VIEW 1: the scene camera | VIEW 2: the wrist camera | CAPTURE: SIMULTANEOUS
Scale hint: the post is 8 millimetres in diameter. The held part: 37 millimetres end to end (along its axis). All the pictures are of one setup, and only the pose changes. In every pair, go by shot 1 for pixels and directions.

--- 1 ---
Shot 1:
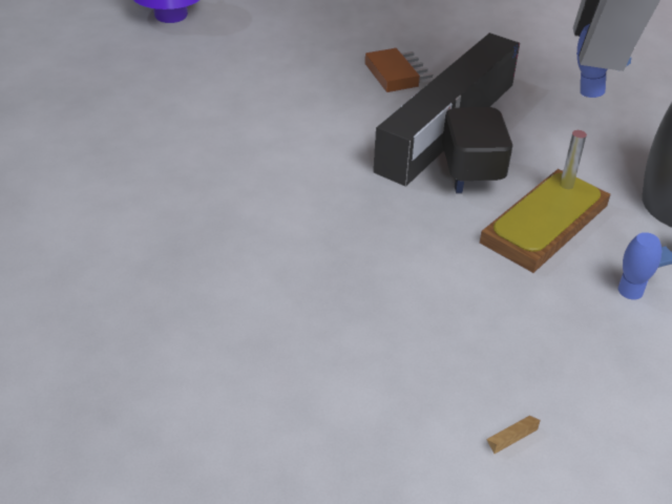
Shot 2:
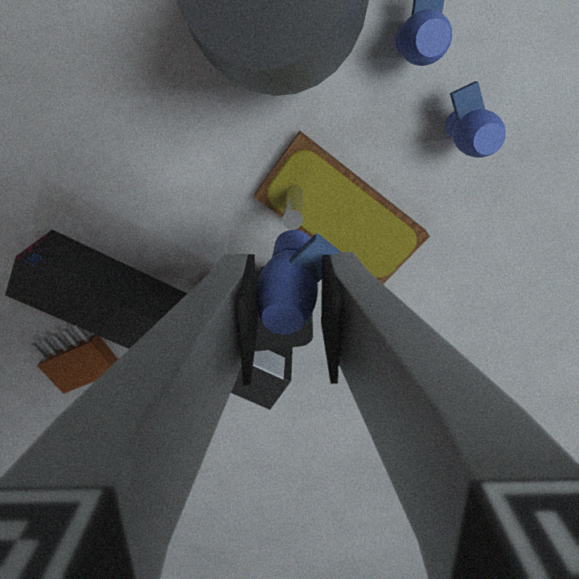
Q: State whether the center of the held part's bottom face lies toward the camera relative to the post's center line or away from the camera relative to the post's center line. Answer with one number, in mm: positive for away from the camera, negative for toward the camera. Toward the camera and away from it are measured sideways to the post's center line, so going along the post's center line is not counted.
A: -1.1

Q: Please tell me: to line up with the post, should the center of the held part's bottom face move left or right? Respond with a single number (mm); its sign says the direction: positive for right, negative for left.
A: -1.4

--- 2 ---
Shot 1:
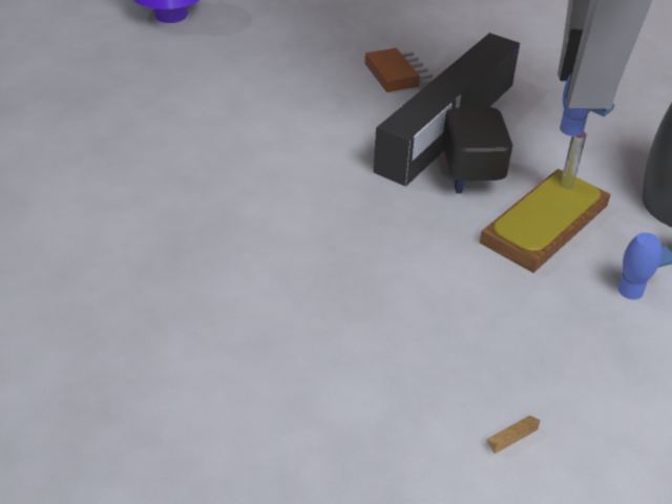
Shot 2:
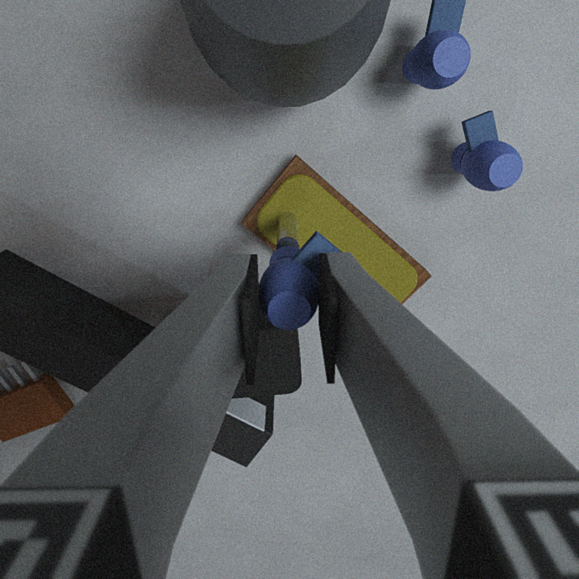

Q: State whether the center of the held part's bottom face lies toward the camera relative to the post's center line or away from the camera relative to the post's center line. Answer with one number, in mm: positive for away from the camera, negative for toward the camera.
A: -1.6

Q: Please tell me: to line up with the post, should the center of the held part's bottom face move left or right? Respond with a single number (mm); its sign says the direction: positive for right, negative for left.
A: 4.7

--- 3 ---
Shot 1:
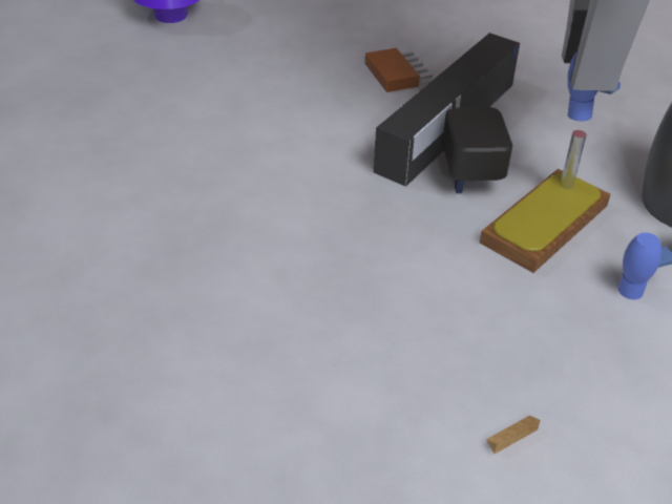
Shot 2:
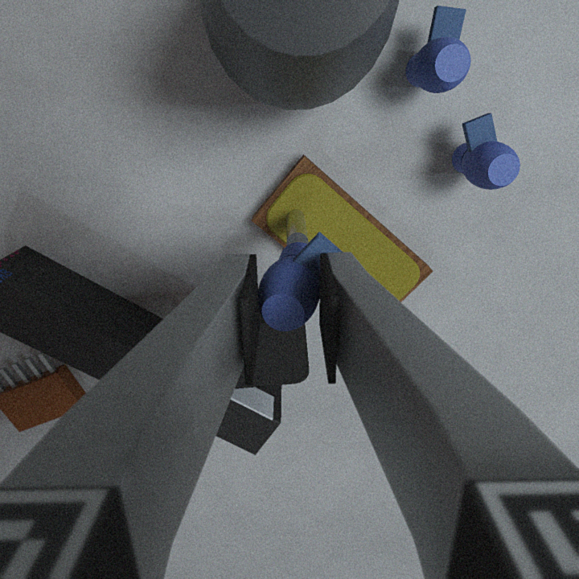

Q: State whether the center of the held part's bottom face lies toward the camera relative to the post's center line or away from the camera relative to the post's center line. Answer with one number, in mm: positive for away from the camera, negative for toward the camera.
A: -1.0

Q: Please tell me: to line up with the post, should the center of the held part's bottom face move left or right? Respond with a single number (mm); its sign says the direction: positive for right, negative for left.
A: 2.2
